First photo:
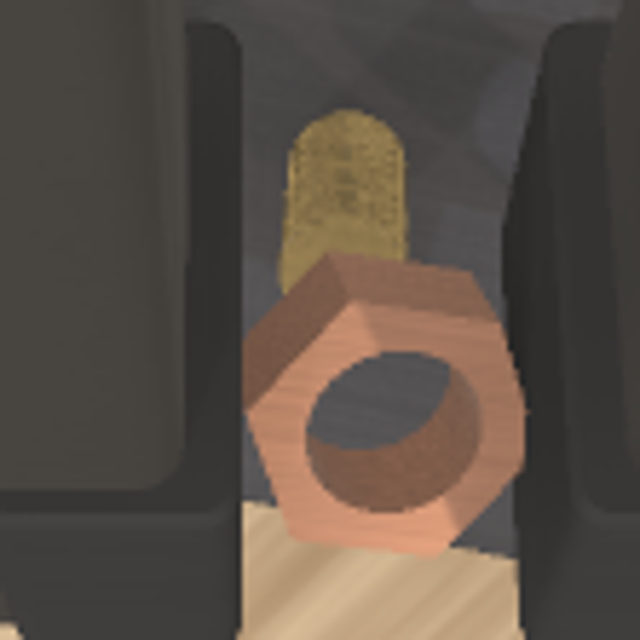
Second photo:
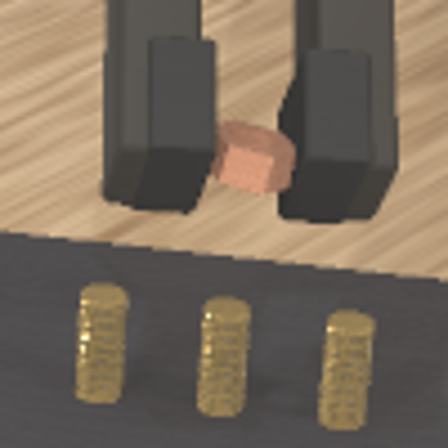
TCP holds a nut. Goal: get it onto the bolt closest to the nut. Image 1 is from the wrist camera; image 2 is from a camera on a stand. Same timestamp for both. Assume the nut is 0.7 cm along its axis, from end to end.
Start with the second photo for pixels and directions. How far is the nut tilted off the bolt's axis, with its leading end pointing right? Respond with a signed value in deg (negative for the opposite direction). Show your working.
Leading end at (243, 176)
10 mm back along its center line: (260, 120)
If it were straight, that would be at (248, 119)
The difference has a component of 12.3 px right
At about 6.26 px/mm, that's 12.3 / 6.26 = 2.0 mm
Its rear end leans asin(2.0 / 10) = 12° that way, so its leading end points left
So: -12
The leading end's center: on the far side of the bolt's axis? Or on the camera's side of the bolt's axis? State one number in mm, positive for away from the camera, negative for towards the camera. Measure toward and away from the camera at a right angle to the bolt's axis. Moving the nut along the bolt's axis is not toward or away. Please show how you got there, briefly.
The second photo: leading end at (243, 176), bolt at (227, 307)
The first photo: leading end at (367, 373), bolt at (342, 276)
Let g be the gap along the axis, d the offset away from the second photo's camera, and s the offset to the right in the second photo
s ≈ 1.0 mm
In the second photo it looks 21.2 mm out along the axis: 0.89 g + 0.45 d = 21.2
In the first photo it looks 4.9 mm out along the axis: 0.41 g - 0.9 d + 0.11 s = 4.9
Solving: g = 21.5 mm, d = 4.5 mm
So: +4.5
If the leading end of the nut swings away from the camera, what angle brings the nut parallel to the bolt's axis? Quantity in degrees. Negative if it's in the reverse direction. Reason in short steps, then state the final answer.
If it were straight, the nut would be seen about 66° from end-on
It's seen about 70° from end-on
Its rear end leans 70 - 66 = 4° away from the camera, so its leading end points towards the camera
So: +4
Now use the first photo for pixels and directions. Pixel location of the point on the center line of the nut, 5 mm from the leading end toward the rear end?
(386, 417)
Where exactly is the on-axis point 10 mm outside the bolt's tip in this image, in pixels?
(338, 349)
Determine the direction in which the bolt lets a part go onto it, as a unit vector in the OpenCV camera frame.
[0.06, -0.46, 0.89]
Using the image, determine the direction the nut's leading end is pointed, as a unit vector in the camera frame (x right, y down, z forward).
[-0.14, -0.42, 0.89]
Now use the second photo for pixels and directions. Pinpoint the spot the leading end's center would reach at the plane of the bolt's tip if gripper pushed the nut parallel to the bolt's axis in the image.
(234, 295)
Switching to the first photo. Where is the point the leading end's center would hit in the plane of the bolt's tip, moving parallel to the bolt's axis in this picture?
(371, 210)
